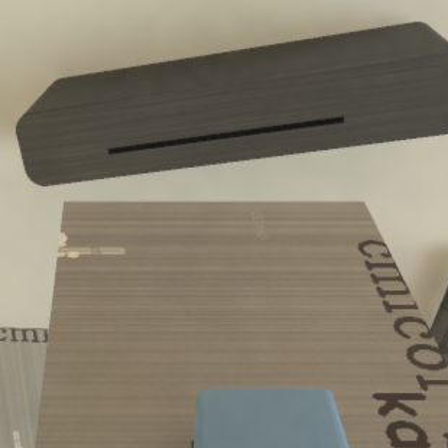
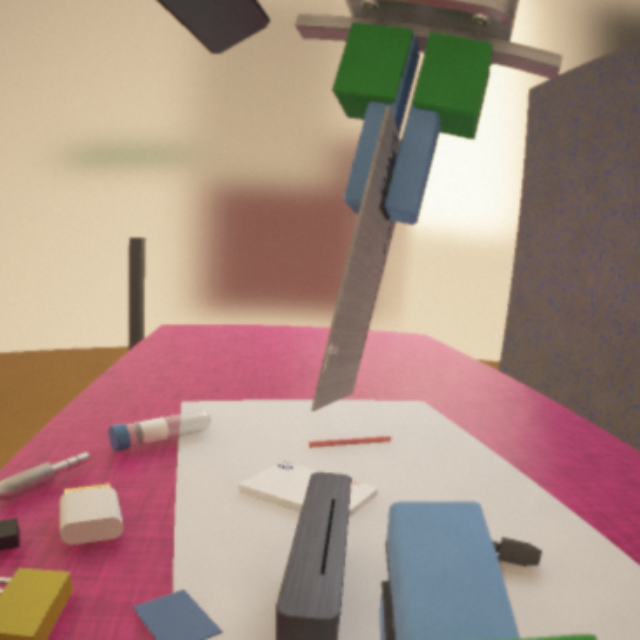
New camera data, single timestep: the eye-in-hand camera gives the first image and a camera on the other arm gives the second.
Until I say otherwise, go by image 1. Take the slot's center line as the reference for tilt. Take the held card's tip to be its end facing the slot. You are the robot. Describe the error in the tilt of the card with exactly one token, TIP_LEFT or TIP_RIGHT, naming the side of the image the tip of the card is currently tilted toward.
TIP_LEFT
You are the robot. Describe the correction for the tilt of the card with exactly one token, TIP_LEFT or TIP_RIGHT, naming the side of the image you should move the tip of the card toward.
TIP_RIGHT
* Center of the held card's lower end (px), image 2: (335, 401)
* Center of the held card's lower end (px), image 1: (213, 203)
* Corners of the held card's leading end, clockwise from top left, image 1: (71, 201), (356, 201), (355, 205), (71, 205)
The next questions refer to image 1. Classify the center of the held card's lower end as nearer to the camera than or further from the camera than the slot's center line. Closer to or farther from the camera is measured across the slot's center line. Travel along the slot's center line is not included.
Nearer
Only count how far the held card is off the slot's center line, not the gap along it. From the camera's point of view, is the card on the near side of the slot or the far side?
The near side.
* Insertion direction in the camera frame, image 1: [0.14, -0.52, 0.84]
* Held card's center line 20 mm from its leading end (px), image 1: (225, 264)
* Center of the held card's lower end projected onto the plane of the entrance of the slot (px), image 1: (220, 130)
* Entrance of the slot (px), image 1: (222, 136)
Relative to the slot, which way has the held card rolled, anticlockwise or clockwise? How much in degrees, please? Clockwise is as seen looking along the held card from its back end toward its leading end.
11 degrees clockwise
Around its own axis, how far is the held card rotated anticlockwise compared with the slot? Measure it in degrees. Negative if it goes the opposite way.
-11
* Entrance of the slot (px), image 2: (328, 531)
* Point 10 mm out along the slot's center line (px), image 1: (221, 149)
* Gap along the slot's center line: 46.7 mm
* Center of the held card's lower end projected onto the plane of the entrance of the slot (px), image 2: (325, 531)
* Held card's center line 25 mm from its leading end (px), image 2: (354, 324)
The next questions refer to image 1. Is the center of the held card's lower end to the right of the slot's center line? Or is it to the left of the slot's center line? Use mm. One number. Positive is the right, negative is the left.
-0.6
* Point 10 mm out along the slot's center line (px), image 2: (330, 506)
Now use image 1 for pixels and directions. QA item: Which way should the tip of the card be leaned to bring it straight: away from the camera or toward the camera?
The tip should be leaned 7° away from the camera.
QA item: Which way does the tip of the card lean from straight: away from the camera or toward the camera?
The tip leans 7° toward the camera.
